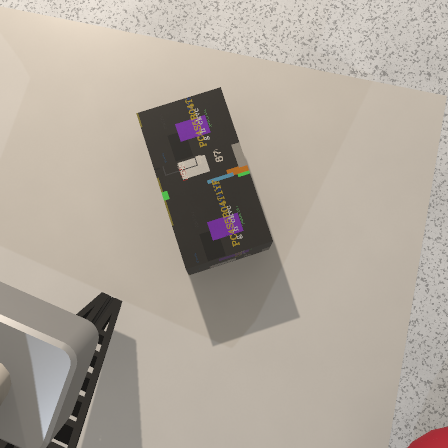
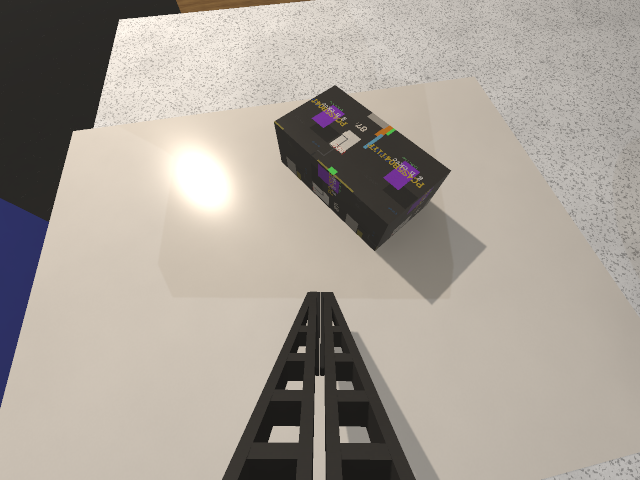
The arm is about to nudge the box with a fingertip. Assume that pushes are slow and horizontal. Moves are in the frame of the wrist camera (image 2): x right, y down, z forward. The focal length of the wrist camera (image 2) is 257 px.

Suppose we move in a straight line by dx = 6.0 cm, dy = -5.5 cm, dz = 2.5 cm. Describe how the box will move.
It slides, and turns counterclockwise by about 40° (seen from above).

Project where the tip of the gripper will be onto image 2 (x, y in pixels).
(426, 187)

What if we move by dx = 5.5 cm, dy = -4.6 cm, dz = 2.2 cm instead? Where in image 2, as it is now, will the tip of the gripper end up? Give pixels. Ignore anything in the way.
(420, 203)

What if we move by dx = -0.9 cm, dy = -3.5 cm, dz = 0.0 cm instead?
(301, 219)

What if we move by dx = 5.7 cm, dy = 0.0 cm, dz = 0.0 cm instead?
(443, 295)
